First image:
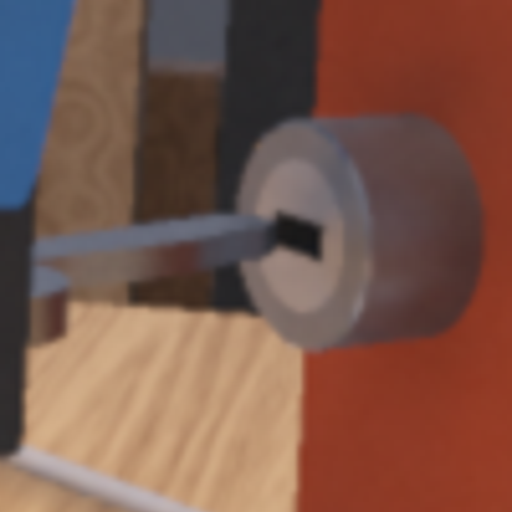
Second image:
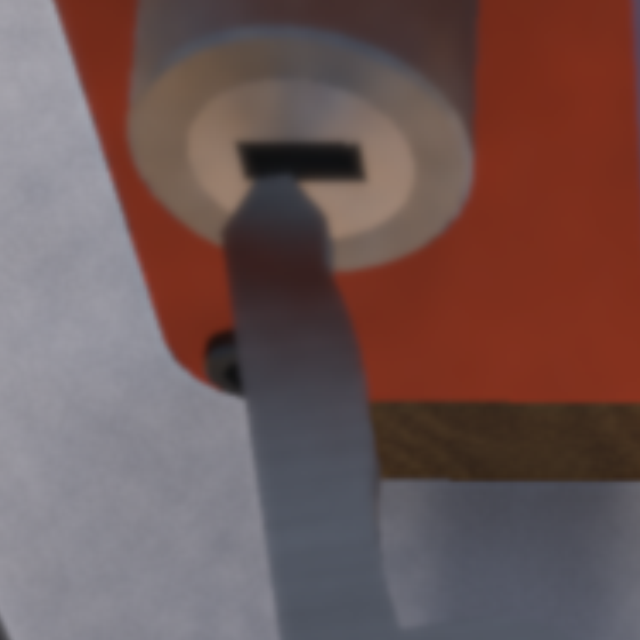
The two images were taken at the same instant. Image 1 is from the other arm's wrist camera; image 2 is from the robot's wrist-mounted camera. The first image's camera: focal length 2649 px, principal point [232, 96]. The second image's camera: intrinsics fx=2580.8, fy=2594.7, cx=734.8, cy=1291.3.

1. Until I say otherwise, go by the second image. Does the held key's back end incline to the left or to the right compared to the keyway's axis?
right
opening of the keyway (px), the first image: [299, 235]
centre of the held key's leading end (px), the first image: [267, 234]
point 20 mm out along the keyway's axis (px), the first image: [88, 253]
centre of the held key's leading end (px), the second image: [276, 193]
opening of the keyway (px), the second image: [301, 161]
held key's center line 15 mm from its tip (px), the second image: [312, 424]
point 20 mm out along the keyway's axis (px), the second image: [283, 474]
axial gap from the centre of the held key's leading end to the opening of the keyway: 2.2 mm
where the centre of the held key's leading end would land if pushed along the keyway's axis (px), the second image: [278, 160]
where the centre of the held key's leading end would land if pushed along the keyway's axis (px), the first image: [290, 232]
